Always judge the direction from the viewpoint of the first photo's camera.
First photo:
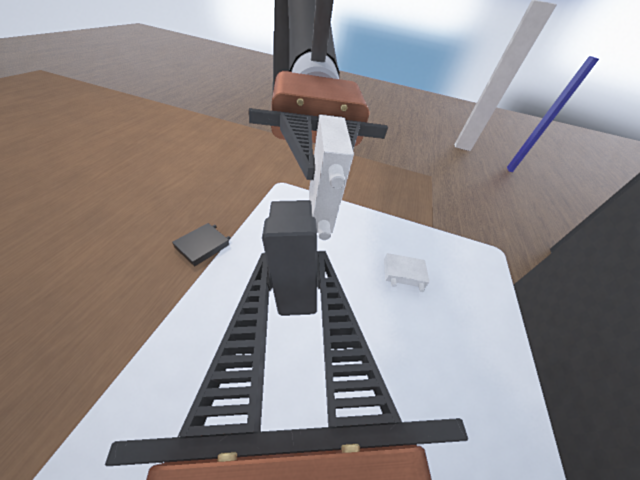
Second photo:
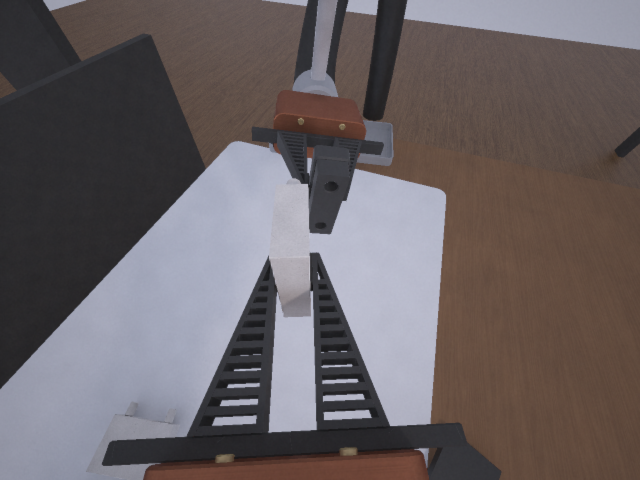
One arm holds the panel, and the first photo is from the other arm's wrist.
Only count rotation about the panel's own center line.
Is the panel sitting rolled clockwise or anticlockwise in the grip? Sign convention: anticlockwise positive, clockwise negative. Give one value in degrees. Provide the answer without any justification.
0
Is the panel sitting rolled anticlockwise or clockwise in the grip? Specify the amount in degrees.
0°
